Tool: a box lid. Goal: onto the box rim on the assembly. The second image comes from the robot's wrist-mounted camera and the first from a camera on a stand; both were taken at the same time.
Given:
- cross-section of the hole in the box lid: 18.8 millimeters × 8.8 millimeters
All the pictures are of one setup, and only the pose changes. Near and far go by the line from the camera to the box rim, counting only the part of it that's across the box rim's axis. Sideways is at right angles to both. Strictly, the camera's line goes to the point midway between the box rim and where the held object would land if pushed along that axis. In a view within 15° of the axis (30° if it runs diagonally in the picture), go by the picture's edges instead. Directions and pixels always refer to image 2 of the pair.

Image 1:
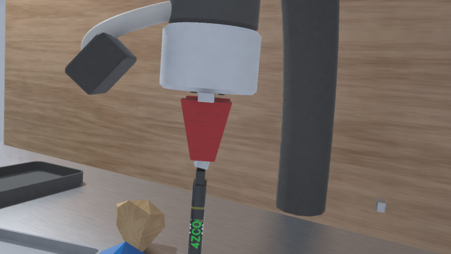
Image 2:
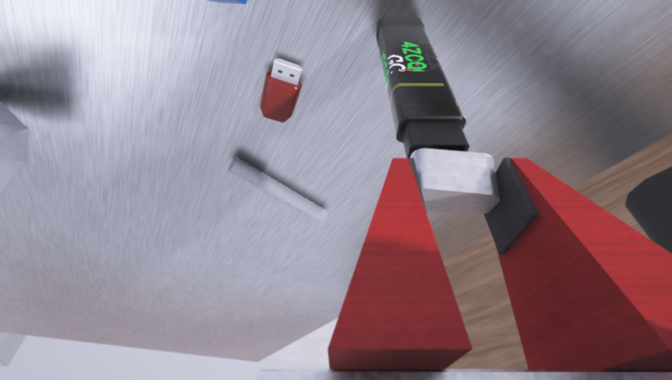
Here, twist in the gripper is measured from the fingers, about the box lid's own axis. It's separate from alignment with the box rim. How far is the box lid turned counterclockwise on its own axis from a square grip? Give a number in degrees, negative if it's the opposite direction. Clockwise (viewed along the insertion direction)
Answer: 1
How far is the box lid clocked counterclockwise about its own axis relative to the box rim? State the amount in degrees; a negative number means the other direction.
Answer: 0
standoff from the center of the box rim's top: 4 mm

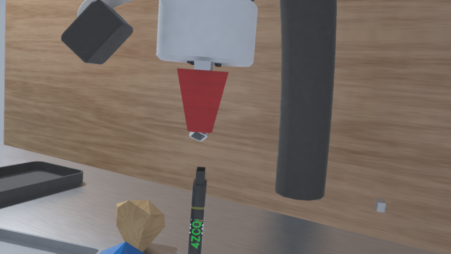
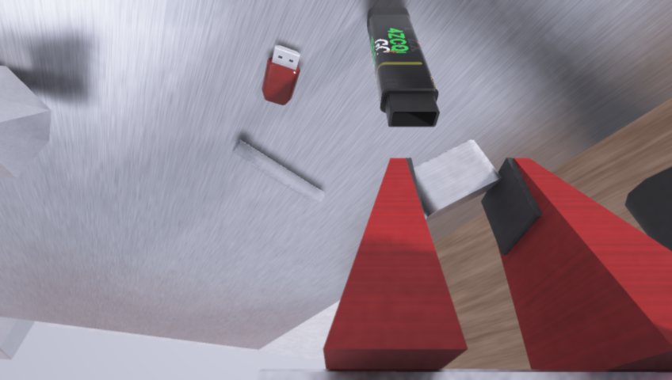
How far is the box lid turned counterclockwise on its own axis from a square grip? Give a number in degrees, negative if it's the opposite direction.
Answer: 8
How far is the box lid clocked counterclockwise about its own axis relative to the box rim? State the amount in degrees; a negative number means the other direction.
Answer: 12
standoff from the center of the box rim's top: 26 mm

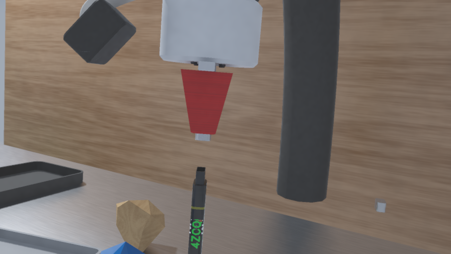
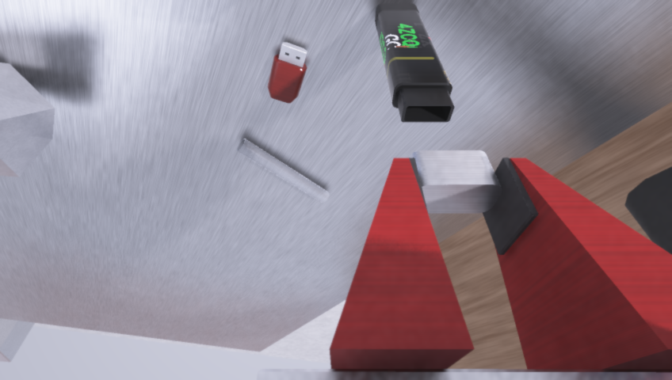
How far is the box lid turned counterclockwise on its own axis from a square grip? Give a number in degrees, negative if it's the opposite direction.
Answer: 0
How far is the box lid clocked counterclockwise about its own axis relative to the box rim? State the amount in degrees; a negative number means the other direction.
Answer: 0
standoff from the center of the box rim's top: 25 mm

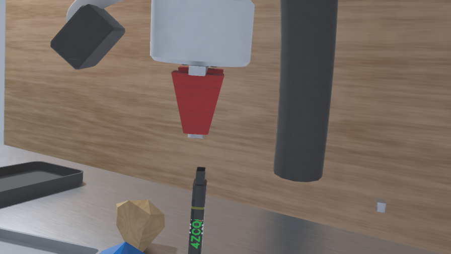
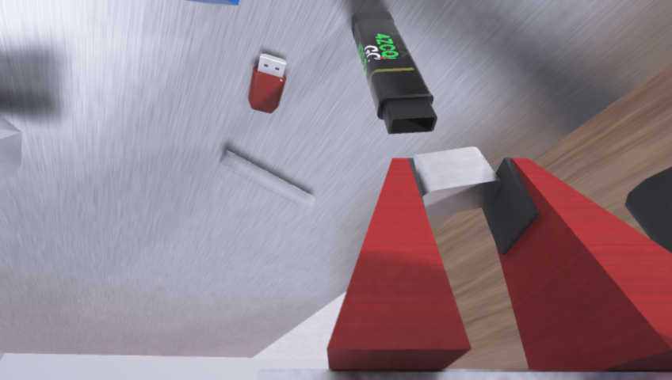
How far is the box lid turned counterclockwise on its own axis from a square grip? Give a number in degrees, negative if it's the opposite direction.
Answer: 0
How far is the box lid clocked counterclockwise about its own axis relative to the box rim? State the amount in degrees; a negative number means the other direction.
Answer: 0
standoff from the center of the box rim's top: 25 mm
